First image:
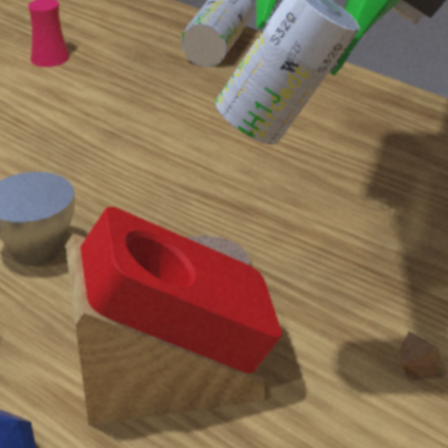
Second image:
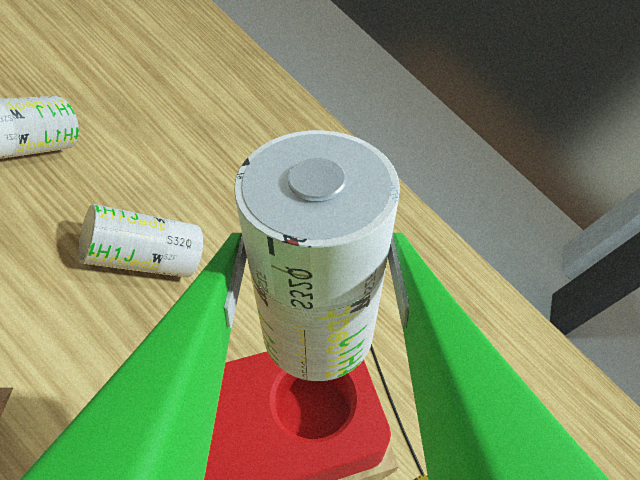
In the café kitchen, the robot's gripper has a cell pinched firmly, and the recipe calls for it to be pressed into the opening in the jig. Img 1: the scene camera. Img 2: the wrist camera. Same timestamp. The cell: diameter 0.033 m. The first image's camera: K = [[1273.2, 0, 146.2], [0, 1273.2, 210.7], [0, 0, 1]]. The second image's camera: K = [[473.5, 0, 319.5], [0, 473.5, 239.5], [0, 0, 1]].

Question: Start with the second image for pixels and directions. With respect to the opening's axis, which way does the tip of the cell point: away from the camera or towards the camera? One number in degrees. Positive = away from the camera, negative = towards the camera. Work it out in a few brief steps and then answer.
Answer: Tip at (317, 328)
50 mm back along its center line: (317, 217)
If it were straight, that would be at (317, 217)
The difference has a component of 0.0 px away from the camera
At about 3.44 px/mm, that's 0.0 / 3.44 = 0.0 mm
Its rear end leans asin(0.0 / 50) = 0° that way
Final answer: 0
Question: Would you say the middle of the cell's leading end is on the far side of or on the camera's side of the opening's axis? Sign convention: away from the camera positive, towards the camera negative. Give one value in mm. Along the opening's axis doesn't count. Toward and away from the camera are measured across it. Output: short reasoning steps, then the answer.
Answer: The second image: tip at (317, 328), opening at (313, 397)
The first image: tip at (247, 121), opening at (160, 257)
Let g be the gap along the axis, d the offset away from the second image's camera, and s the offset to the right in the second image
s ≈ 2.0 mm
In the second image it looks 19.4 mm out along the axis: 0.35 g + 0.94 d - 0.01 s = 19.4
In the first image it looks 70.0 mm out along the axis: 0.9 g - 0.43 d - 0.08 s = 70.0
Solving: g = 74.6 mm, d = -7.1 mm
Final answer: -7.1
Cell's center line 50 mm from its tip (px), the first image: (312, 28)
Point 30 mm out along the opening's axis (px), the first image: (195, 208)
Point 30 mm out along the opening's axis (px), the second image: (312, 368)
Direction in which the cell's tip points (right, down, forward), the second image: [0.00, 0.63, 0.78]
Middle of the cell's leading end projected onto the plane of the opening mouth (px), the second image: (318, 413)
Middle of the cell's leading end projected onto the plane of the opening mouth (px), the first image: (158, 248)
